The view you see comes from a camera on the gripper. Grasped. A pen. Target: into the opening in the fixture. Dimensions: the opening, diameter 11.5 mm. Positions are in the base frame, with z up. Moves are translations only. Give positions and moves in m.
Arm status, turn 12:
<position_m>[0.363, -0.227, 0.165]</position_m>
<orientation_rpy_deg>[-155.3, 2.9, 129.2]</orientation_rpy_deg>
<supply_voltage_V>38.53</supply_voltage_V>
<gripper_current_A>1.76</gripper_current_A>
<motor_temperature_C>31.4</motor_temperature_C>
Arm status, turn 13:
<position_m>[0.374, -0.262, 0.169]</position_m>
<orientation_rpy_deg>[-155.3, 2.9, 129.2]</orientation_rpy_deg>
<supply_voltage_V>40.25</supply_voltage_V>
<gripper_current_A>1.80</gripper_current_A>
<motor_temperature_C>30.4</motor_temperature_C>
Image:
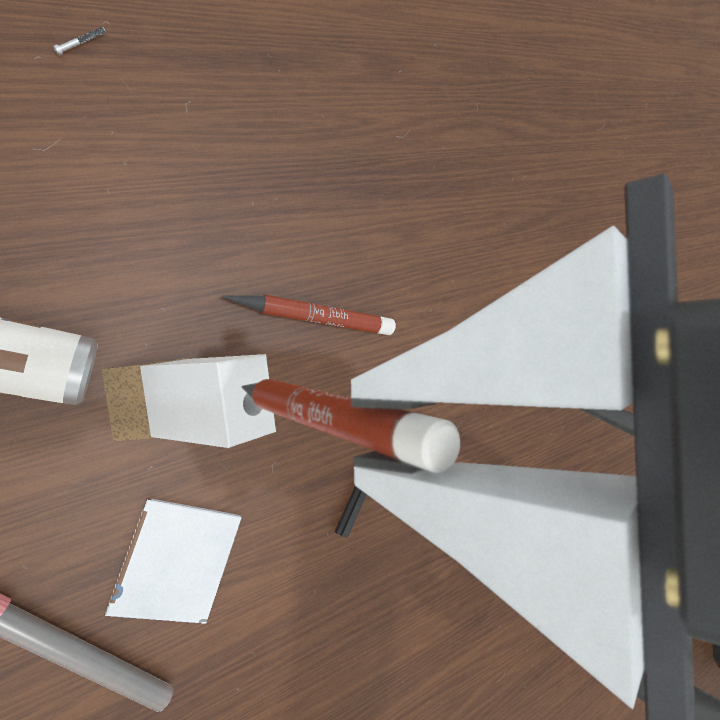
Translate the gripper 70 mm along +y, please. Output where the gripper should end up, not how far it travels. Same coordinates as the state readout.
[0.374, -0.192, 0.169]
